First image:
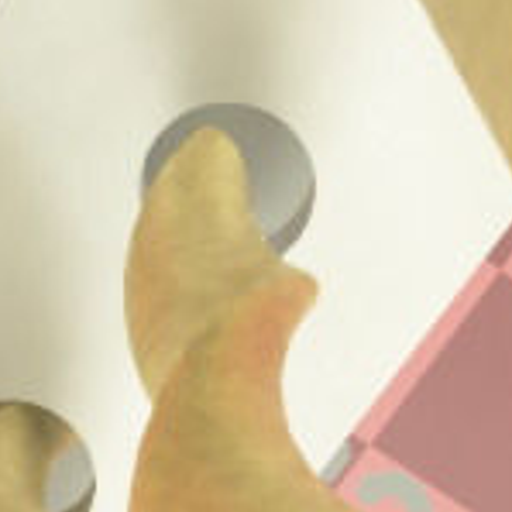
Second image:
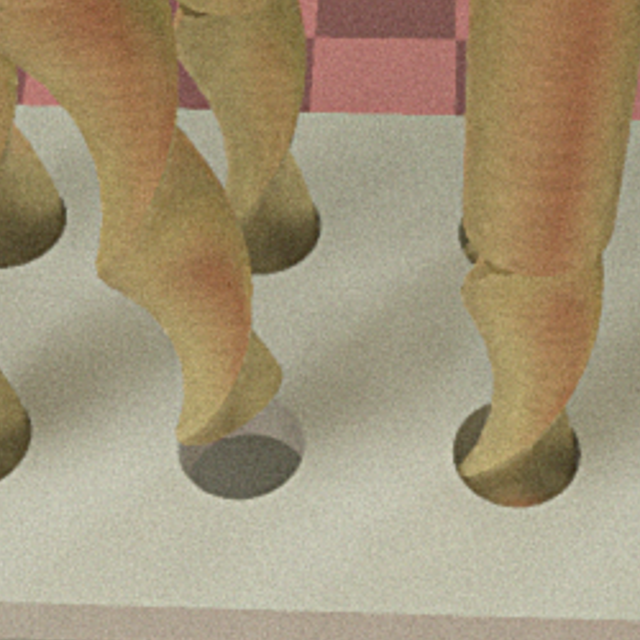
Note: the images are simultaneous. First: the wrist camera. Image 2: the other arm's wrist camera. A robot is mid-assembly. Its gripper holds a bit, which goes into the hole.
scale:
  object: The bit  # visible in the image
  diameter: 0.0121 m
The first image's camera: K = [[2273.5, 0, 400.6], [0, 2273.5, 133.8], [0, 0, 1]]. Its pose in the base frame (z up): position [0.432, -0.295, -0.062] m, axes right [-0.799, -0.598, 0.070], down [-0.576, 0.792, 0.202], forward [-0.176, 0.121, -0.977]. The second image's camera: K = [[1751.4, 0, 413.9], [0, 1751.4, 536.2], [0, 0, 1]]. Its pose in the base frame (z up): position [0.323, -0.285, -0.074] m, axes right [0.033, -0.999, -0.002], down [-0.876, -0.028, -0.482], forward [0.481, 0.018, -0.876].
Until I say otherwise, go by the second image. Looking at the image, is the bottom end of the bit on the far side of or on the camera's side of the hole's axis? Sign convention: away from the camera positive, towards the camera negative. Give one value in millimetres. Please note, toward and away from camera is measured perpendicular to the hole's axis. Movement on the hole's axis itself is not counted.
0.9
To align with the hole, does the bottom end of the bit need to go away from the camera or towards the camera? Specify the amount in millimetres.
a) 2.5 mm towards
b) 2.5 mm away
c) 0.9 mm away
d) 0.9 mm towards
d
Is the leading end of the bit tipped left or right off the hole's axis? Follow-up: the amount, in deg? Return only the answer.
6° right
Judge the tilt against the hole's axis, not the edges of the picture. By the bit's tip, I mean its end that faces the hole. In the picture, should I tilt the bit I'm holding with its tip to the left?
Yes
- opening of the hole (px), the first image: (227, 188)
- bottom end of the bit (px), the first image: (212, 210)
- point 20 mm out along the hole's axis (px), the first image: (226, 262)
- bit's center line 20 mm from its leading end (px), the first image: (226, 330)
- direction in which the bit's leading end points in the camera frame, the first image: [-0.12, -0.33, 0.94]
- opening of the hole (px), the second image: (241, 444)
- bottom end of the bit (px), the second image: (229, 403)
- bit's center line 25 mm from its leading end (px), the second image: (175, 266)
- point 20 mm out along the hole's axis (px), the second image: (221, 323)
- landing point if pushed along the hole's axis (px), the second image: (235, 437)
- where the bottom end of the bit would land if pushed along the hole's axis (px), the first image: (213, 189)
